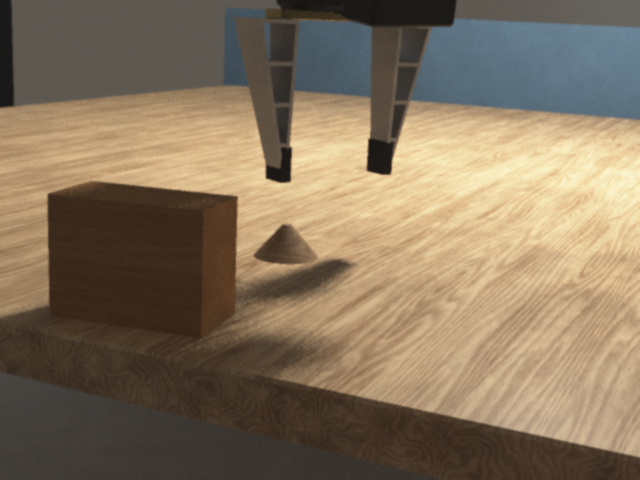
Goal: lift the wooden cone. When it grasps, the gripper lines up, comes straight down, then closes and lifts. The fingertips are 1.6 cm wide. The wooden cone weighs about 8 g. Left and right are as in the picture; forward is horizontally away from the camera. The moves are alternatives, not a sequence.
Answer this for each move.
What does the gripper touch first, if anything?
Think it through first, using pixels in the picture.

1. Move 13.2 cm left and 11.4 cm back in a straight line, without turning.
Path of the gripper's tip: (330, 176) to (97, 199)
Height above the table: 5.6 cm to 5.6 cm
After 12.2 cm, a finger hits the block at (108, 182).
Answer: The block

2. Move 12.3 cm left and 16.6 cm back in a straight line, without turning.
Path of the gripper's tip: (330, 176) to (93, 219)
Height above the table: 5.6 cm to 5.6 cm
After 11.1 cm, a finger hits the block at (153, 187).
Answer: The block
